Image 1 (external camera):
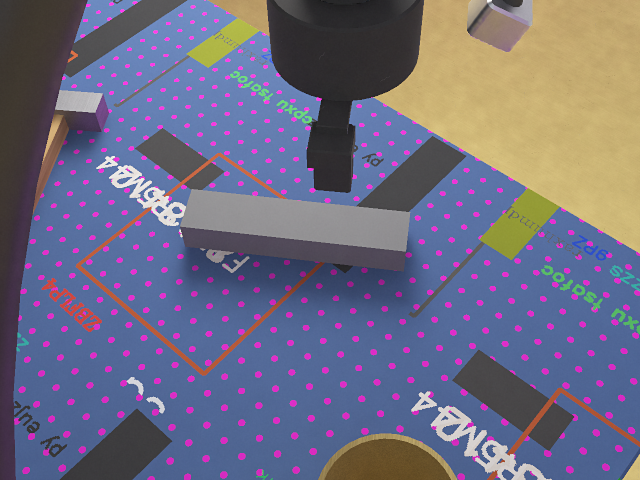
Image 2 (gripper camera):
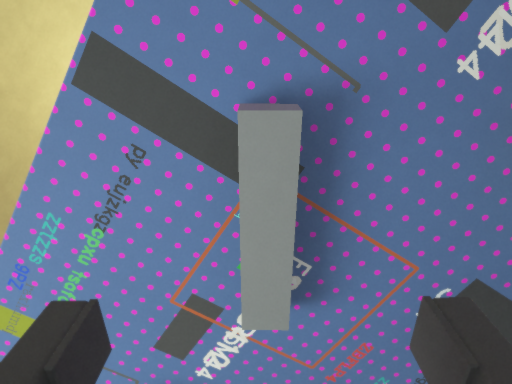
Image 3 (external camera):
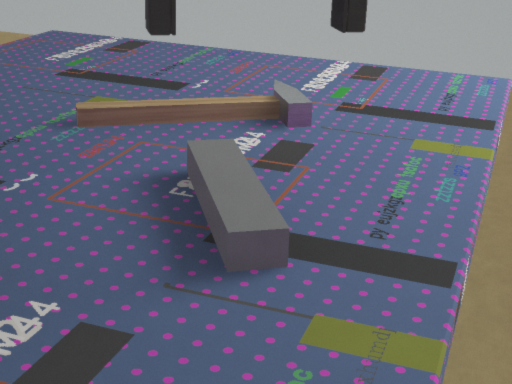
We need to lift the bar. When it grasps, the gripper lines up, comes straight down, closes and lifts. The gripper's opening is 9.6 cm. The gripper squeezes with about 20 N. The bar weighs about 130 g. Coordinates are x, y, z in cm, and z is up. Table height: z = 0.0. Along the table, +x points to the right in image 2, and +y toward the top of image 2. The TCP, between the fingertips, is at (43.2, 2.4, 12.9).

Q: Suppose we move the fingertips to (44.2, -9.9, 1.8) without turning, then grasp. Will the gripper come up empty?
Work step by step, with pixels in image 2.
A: Open fingertips: (210, 328) and (331, 327)
Their height above the table: 1.8 cm
Way in: clear.
The fingers overlap it by 0.7 cm from their tips.
Width at the pads: 3.5 cm
Once gripped, the pads press on it head-on.
Weight: about 130 g
Center of mass: (266, 228), 8.1 cm horizontally from the middle of where it's gripped
The pads can hold that.
Answer: No
